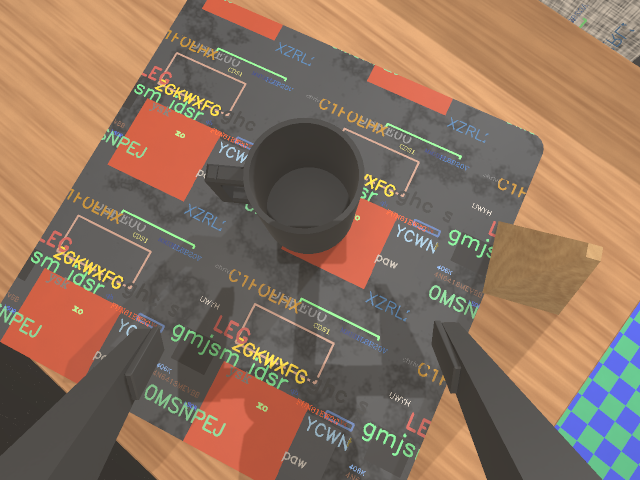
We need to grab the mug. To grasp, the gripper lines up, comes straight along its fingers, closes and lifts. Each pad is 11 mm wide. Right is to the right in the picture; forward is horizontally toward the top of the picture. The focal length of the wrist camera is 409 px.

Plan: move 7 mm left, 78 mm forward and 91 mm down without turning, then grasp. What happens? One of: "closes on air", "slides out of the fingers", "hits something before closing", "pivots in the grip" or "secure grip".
secure grip
